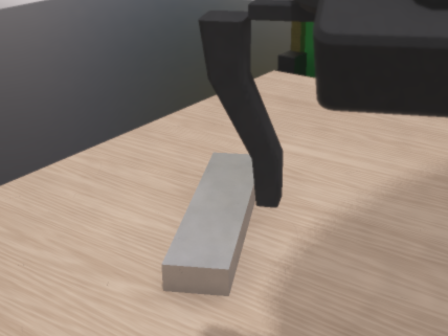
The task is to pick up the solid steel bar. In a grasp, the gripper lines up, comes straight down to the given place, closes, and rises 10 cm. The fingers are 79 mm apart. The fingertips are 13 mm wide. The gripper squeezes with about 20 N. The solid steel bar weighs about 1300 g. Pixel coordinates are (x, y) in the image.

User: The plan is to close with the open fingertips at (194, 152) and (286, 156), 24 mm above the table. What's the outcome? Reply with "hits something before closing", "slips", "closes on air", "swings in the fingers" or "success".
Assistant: closes on air
